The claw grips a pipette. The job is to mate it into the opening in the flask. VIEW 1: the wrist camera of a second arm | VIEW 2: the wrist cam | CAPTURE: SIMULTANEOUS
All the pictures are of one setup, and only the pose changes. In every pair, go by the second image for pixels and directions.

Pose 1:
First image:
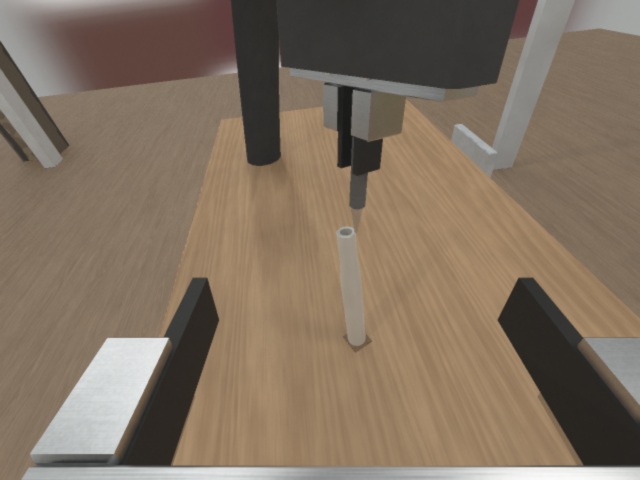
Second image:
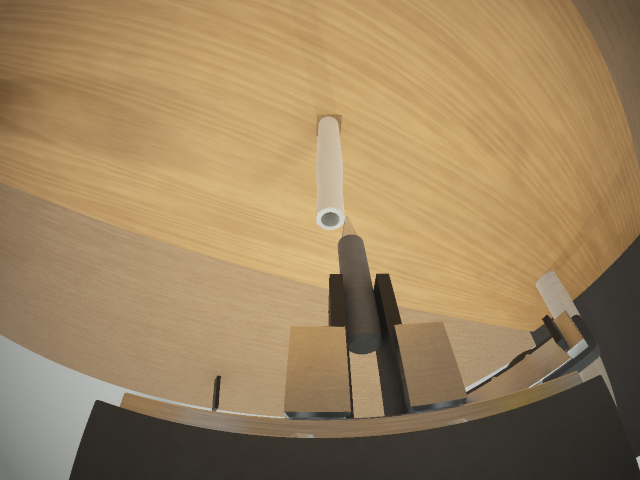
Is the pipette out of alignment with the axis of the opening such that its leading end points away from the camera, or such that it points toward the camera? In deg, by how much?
away, 8°
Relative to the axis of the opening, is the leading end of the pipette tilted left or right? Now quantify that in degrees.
left, 2°
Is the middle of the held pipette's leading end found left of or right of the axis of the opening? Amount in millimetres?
right, 8 mm
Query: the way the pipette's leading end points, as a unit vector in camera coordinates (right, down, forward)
[0.00, -0.58, 0.81]

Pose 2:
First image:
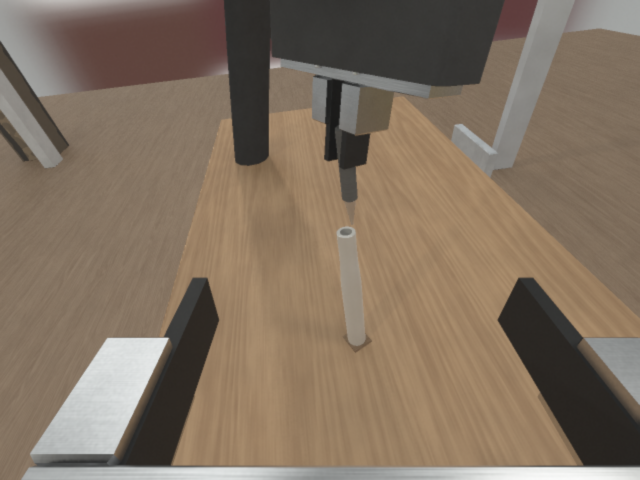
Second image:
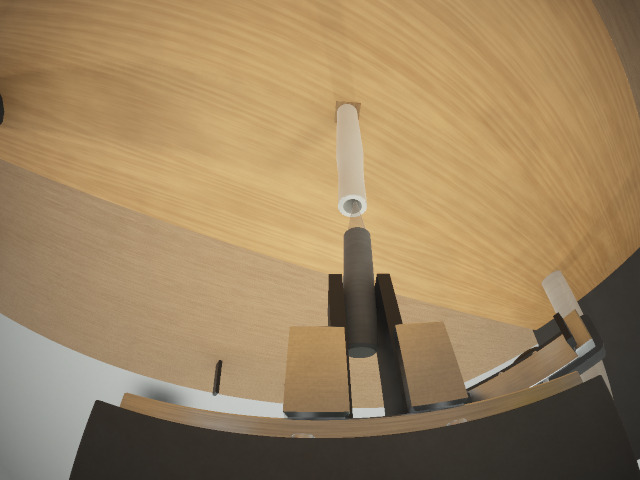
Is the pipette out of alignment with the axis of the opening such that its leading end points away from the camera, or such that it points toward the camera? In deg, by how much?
0°
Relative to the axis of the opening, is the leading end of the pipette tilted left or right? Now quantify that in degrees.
0°
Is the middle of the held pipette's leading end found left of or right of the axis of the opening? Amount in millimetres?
right, 1 mm
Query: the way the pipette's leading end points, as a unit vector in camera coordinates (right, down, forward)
[0.06, -0.71, 0.70]

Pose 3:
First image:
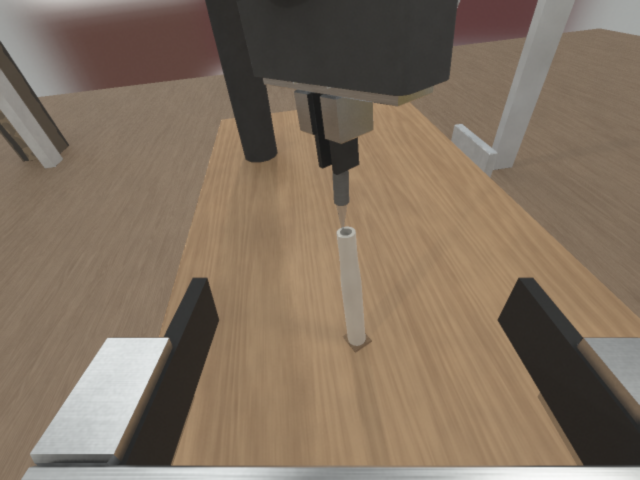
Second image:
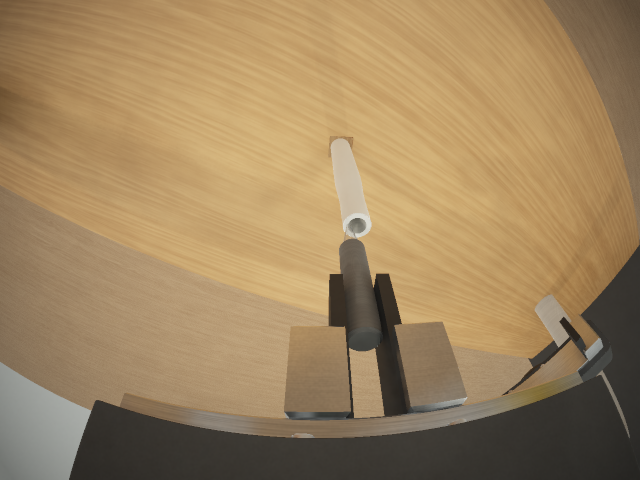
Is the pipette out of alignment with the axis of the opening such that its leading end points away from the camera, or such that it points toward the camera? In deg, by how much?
away, 5°
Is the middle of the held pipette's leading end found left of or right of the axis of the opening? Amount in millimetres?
left, 5 mm
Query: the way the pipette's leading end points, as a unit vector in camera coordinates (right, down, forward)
[0.02, -0.50, 0.86]

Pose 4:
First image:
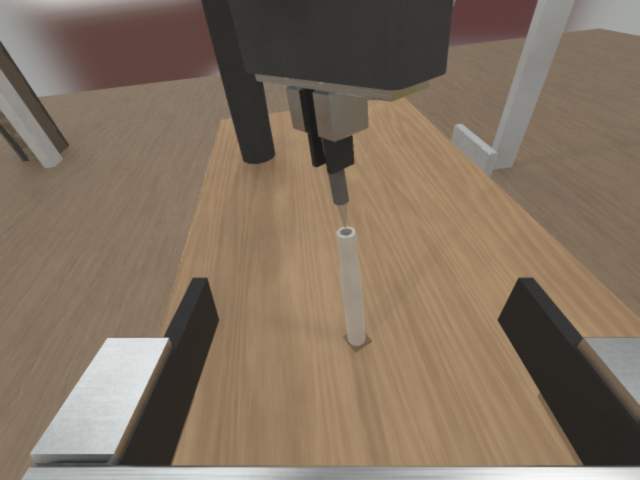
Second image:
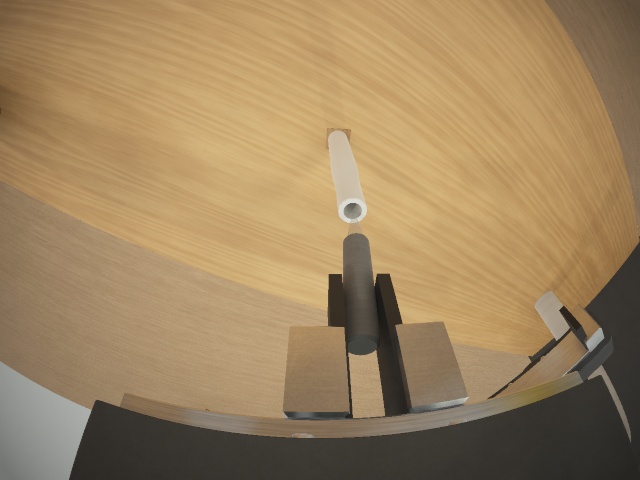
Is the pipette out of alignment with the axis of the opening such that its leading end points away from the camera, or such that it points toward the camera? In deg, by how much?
toward, 1°
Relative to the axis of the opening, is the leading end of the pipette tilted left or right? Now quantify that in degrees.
right, 4°
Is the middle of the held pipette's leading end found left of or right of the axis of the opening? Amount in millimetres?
0 mm
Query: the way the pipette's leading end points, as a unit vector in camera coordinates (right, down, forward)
[0.06, -0.60, 0.80]

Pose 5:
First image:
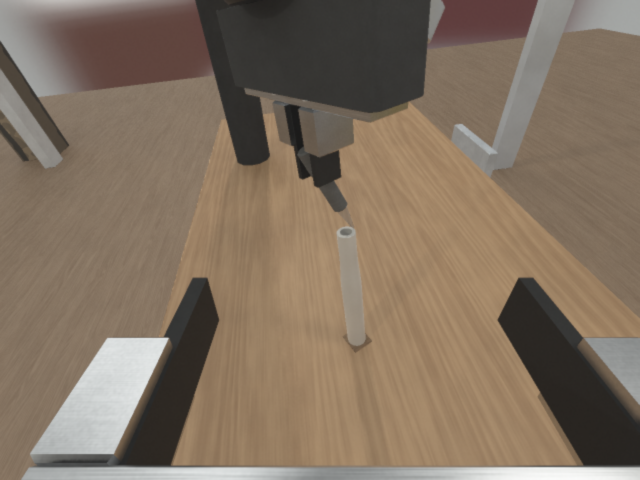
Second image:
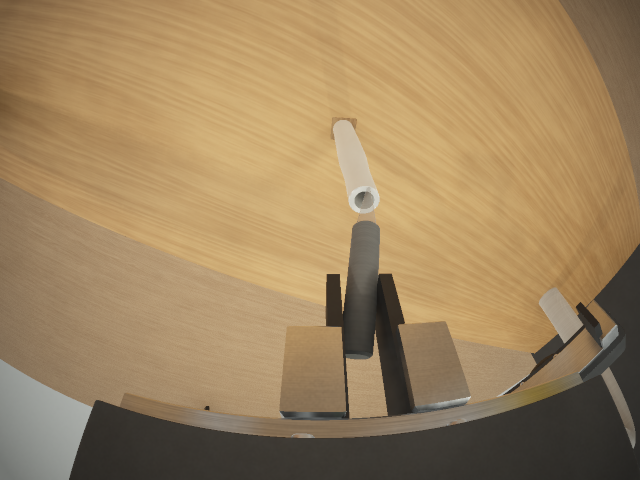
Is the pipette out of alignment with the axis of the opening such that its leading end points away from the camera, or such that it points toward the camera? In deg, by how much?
toward, 16°
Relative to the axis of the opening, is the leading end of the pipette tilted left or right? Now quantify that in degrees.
right, 15°
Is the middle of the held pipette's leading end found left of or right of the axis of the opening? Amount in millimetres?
right, 4 mm
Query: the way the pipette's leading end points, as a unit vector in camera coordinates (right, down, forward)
[0.14, -0.83, 0.55]
